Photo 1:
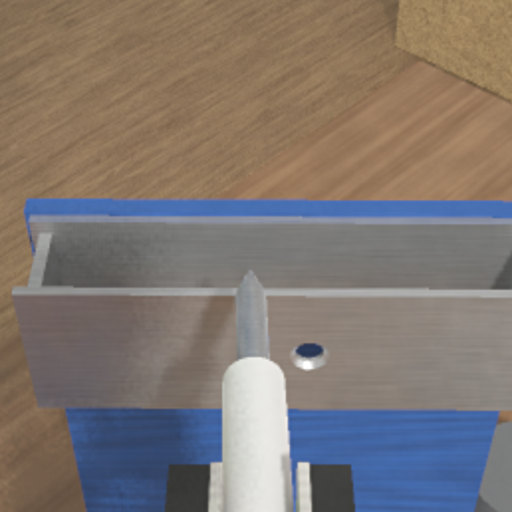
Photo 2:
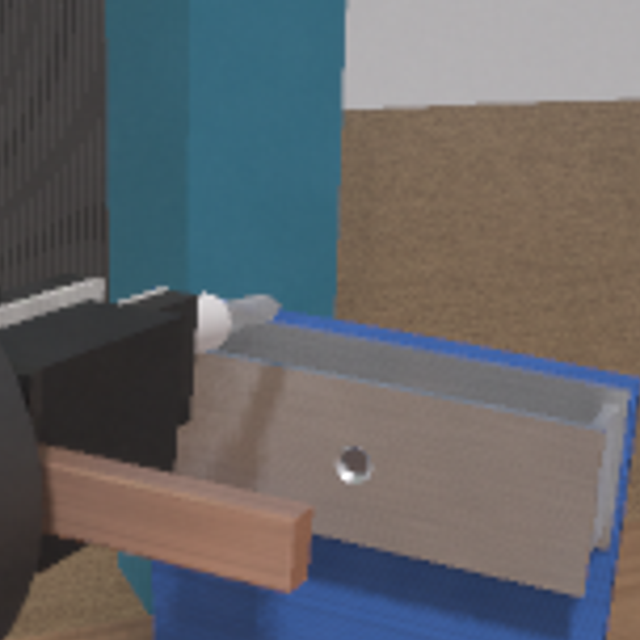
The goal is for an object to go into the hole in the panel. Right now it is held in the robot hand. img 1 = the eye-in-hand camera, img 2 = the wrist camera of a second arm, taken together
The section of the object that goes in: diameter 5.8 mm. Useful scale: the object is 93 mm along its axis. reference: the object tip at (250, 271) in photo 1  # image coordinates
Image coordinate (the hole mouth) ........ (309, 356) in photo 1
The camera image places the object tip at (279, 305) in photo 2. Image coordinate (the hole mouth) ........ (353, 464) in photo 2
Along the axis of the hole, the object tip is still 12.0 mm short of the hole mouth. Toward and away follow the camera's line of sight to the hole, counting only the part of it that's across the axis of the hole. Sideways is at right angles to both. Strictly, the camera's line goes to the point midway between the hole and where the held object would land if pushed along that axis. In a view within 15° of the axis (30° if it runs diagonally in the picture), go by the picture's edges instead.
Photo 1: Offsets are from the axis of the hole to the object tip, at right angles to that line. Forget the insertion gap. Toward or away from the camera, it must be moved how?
Away from the camera
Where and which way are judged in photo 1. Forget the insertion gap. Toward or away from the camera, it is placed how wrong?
Too much toward the camera
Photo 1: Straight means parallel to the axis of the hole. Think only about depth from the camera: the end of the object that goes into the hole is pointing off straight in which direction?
Away from the camera
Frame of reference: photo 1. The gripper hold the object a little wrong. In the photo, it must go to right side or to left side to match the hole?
Right side
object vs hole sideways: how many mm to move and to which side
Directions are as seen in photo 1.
12 mm, right
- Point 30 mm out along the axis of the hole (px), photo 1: (313, 462)
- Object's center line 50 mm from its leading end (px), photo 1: (255, 435)
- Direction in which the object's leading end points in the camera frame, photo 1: [-0.02, -0.55, 0.83]
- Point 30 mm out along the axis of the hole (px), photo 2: (296, 520)
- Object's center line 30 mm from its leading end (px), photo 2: (218, 318)
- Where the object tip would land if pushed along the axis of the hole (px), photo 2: (303, 289)
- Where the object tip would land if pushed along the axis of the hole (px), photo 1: (250, 230)
